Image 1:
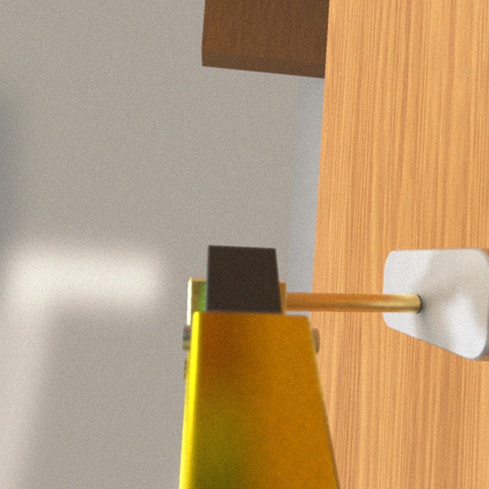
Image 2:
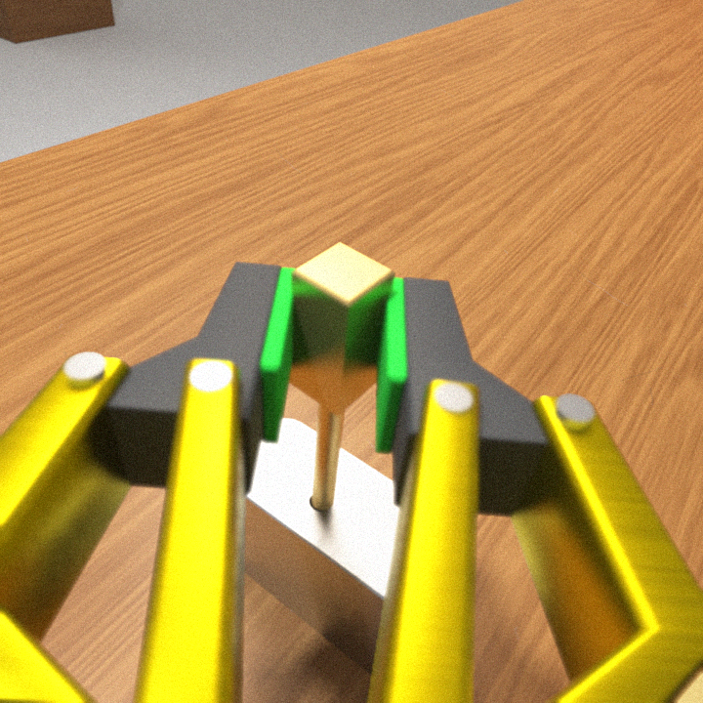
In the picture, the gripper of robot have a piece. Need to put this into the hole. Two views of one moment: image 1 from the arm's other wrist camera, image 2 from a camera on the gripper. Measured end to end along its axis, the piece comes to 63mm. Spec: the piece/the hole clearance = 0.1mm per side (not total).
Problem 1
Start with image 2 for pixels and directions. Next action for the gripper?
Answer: Tilt the piece's back end 3.2° away from the camera, pivoting on its tip. Move the piece 0.5 mm left. Then slide it straight in.
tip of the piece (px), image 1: (417, 303)
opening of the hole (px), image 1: (417, 304)
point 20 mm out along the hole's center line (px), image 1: (346, 299)
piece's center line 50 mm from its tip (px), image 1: (236, 300)
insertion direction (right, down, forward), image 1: [0.99, 0.07, 0.07]
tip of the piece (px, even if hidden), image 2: (322, 501)
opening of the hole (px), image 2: (320, 501)
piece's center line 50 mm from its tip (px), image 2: (338, 332)
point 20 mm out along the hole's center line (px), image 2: (325, 441)
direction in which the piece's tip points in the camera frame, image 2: [-0.08, 0.72, 0.69]
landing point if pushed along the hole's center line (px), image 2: (322, 502)
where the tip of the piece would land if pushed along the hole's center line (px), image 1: (418, 303)
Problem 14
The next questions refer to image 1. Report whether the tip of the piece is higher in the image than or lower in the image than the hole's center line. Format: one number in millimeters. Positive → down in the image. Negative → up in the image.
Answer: -0.1
